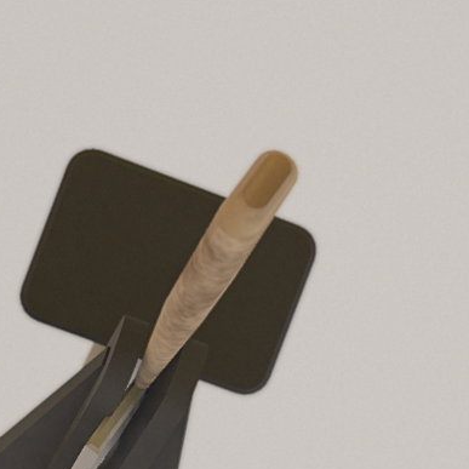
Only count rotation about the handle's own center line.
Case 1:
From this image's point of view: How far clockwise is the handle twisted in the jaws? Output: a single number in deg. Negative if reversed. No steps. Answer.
16.6
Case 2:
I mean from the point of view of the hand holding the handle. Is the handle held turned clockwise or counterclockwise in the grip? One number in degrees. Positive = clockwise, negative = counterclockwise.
-16.6
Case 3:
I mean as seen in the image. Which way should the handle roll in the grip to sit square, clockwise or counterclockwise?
counterclockwise
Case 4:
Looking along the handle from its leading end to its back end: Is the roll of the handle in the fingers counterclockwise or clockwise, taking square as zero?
clockwise
